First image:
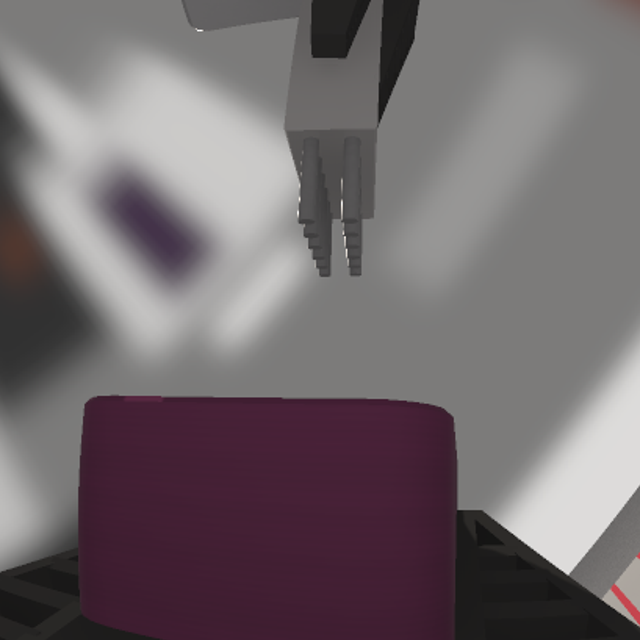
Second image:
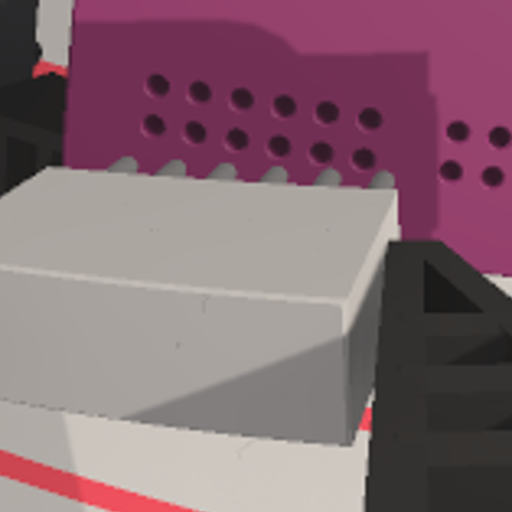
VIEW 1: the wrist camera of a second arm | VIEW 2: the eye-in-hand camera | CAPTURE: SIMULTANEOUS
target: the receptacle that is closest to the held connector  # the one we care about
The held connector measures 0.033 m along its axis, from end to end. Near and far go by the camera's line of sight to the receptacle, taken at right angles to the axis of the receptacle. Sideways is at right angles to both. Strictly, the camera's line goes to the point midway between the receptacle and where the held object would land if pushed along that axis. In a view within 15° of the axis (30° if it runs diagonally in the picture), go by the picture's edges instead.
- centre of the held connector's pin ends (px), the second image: (253, 199)
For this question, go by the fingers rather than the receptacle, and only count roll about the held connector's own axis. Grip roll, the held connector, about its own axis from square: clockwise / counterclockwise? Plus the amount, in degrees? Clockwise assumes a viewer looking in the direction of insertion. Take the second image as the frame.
0.6° clockwise
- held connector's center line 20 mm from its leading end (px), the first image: (339, 129)
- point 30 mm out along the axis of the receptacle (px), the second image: (221, 227)
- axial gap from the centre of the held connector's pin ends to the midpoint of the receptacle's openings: 25.0 mm
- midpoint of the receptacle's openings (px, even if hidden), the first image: (327, 430)
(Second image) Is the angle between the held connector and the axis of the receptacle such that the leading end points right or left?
right
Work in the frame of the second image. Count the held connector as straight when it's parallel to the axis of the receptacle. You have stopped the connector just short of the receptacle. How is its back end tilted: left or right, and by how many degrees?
Left, 9.5°
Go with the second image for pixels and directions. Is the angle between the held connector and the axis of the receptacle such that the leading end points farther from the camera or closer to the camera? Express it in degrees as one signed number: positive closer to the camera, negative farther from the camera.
0.0
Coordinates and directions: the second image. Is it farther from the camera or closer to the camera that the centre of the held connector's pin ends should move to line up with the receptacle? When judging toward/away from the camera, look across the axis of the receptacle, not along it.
farther
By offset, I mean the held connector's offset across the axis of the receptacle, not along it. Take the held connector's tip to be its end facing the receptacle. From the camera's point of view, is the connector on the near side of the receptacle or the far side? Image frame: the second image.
The near side.
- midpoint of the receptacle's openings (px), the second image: (259, 124)
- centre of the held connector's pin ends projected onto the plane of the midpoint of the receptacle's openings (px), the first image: (323, 432)
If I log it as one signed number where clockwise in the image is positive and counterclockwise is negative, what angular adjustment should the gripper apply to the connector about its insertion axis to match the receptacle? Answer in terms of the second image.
9.4°
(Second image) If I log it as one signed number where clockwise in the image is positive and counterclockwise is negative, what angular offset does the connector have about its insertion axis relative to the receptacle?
-9.4°
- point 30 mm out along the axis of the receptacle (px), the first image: (343, 213)
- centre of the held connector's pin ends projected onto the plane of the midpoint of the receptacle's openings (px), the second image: (279, 117)
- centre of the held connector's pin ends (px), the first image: (334, 252)
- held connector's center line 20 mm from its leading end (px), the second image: (183, 280)
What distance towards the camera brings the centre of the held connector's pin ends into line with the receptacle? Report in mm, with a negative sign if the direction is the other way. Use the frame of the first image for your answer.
2.5
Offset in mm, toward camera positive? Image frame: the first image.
-2.5 mm
